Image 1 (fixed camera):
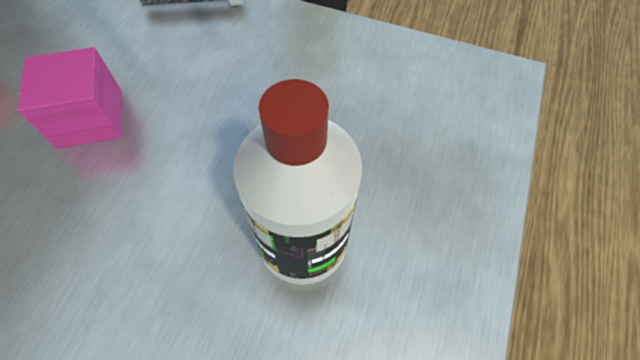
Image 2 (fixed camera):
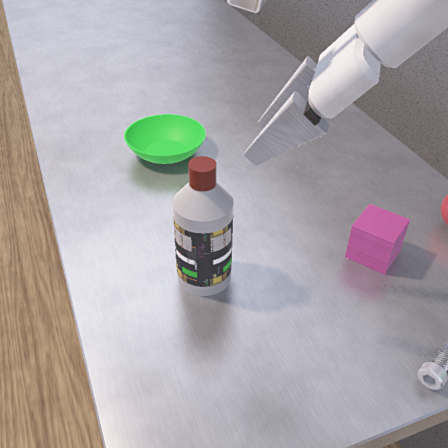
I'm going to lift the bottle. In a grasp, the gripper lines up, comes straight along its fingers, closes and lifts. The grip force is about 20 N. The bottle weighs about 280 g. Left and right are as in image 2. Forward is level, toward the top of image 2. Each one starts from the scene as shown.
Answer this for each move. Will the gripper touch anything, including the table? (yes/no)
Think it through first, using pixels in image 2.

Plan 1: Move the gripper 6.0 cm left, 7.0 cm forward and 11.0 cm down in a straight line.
Path of the gripper's tip: (256, 143) to (196, 193)
Height above the table: 18.9 cm to 7.9 cm
After 6.4 cm, a finger hits the bottle at (214, 178).
Answer: yes

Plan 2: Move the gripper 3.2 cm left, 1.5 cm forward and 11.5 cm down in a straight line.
Path of the gripper's tip: (256, 143) to (220, 227)
Height above the table: 18.9 cm to 7.4 cm
After 8.9 cm, a finger hits the bottle at (216, 219).
Answer: yes

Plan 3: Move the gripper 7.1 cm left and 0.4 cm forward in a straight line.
Path of the gripper's tip: (256, 143) to (179, 140)
Height above the table: 18.9 cm to 18.9 cm
Nothing is in the way.
Answer: no

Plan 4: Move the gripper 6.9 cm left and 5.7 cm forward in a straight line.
Path of the gripper's tip: (256, 143) to (185, 112)
Height above the table: 18.9 cm to 18.9 cm
Nothing is in the way.
Answer: no

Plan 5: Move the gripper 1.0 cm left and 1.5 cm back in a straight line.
Path of the gripper's tip: (256, 143) to (245, 152)
Height above the table: 18.9 cm to 18.9 cm
Nothing is in the way.
Answer: no
